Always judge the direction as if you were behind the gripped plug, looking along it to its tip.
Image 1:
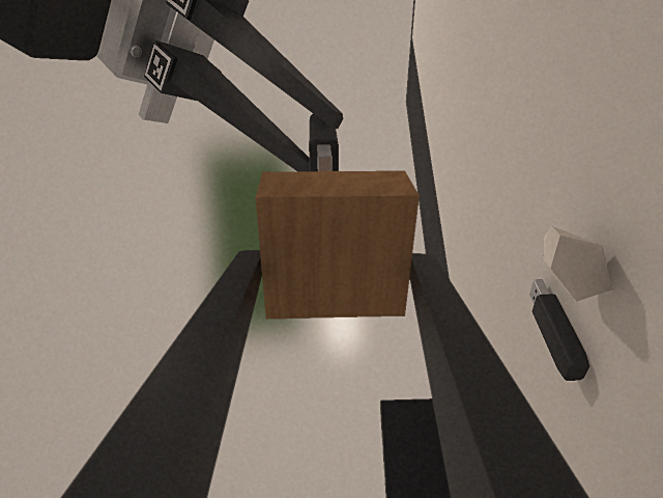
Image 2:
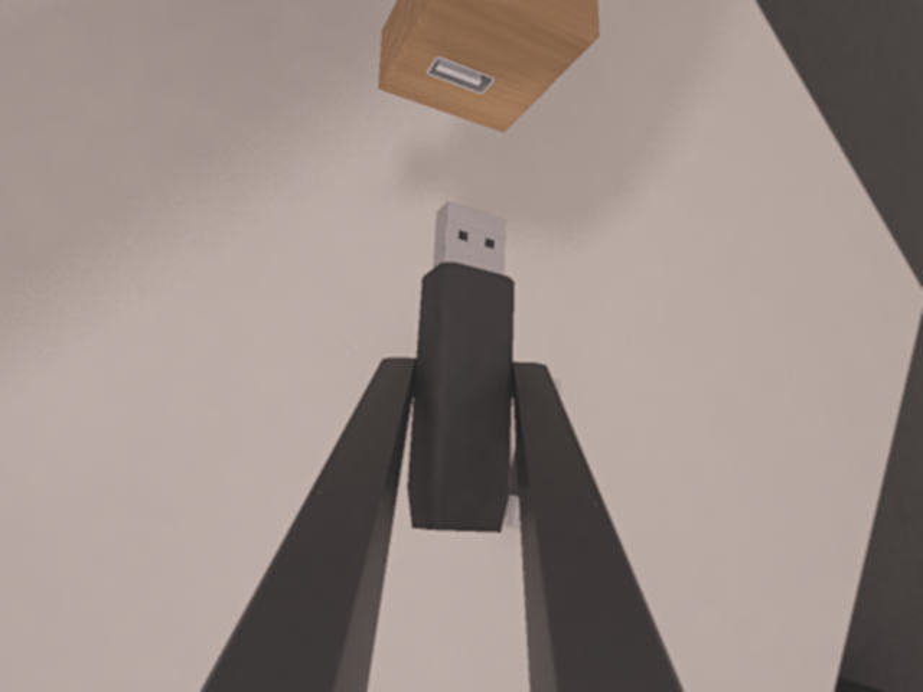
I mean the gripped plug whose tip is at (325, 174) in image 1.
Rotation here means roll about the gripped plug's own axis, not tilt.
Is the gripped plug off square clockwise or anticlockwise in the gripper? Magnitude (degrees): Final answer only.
clockwise, 29°
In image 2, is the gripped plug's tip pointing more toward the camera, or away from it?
away
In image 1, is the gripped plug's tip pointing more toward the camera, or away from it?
toward
